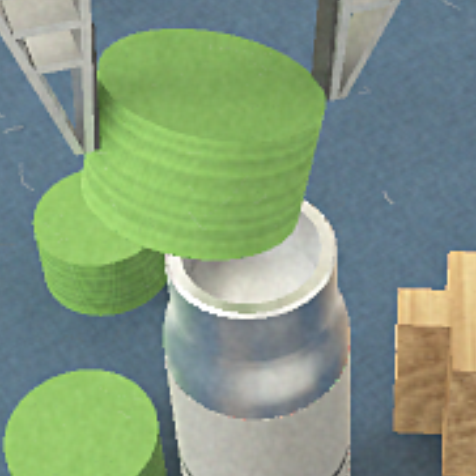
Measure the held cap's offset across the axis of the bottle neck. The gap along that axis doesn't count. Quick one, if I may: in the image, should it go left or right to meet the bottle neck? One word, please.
right
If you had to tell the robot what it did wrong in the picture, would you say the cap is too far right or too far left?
I'd say it's too far left.
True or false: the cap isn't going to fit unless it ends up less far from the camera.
False
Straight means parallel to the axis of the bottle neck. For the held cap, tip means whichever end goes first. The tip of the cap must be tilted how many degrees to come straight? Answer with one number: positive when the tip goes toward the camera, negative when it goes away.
-13°
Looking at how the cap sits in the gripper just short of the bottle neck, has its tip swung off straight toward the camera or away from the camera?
Its tip has swung 13° toward the camera.
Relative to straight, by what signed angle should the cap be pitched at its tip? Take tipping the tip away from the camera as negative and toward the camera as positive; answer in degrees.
-13°
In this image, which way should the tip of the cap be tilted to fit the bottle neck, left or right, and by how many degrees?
Right, 14 degrees
